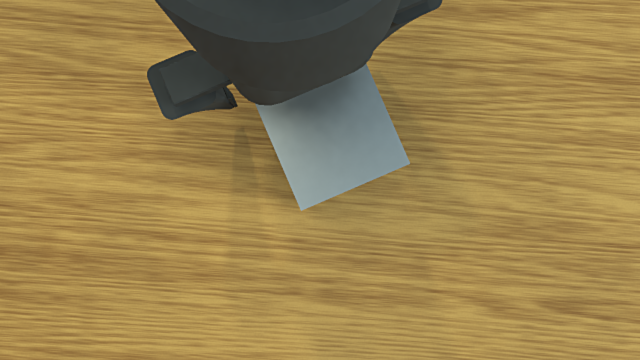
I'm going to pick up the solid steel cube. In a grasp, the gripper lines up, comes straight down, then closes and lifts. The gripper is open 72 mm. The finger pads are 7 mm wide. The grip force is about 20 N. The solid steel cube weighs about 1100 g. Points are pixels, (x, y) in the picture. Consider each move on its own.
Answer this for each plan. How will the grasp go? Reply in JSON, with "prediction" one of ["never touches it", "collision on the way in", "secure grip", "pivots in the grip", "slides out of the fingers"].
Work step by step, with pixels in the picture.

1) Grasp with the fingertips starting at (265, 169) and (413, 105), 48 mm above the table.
Way in: clear.
The fingers overlap it by 4 mm from their tips.
Width at the pads: 51 mm
Once gripped, the pads press on it head-on.
Weight: about 1100 g
Center of mass: (331, 139), 3 mm horizontally from the middle of where it's gripped
The pads can hold that.
Answer: {"prediction": "secure grip"}

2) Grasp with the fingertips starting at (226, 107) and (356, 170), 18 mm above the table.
Way in: a finger hits the solid steel cube at (366, 161).
Answer: {"prediction": "collision on the way in"}

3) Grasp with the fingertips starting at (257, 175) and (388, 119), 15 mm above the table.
Way in: clear.
The fingers overlap it by 38 mm from their tips.
Width at the pads: 51 mm
Once gripped, the pads press on it head-on.
Weight: about 1100 g
Center of mass: (331, 139), 1 mm horizontally from the middle of where it's gripped
The pads can hold that.
Answer: {"prediction": "secure grip"}

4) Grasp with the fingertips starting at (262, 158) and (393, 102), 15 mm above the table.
Way in: clear.
The fingers overlap it by 38 mm from their tips.
Width at the pads: 52 mm
Once gripped, the pads press on it head-on.
Weight: about 1100 g
Center of mass: (331, 139), 6 mm horizontally from the middle of where it's gripped
The pads can hold that.
Answer: {"prediction": "secure grip"}

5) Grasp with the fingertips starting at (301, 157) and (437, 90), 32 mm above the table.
Way in: a finger hits the solid steel cube at (300, 161).
Answer: {"prediction": "collision on the way in"}

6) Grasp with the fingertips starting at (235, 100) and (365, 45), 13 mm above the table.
Way in: clear.
Between the pads: nothing. They close 9 mm to the side of it.
Answer: {"prediction": "never touches it"}
